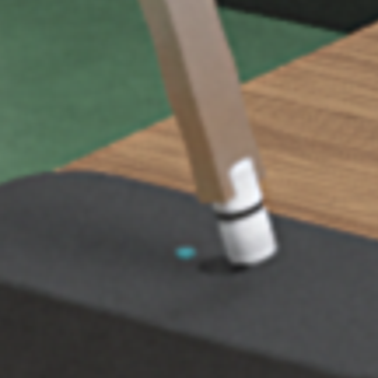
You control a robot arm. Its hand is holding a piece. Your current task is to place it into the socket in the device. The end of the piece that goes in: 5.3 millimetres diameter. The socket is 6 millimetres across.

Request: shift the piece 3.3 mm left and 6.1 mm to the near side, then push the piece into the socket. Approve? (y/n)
No. That move goes the wrong way. Swing the piece's top 10° right, pivoting on its tip. Shift the piece 3.3 mm left and 6.1 mm to the far side. Then slide it straight in.
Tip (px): (252, 253)
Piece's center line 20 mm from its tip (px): (203, 87)
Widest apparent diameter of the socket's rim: 53 px
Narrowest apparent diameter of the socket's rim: 20 px
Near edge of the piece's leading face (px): (253, 261)
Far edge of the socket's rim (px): (223, 255)
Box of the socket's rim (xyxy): [197, 255, 250, 275]
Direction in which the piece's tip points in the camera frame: [0.19, 0.84, 0.51]
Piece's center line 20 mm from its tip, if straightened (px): (234, 83)
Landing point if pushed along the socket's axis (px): (255, 283)
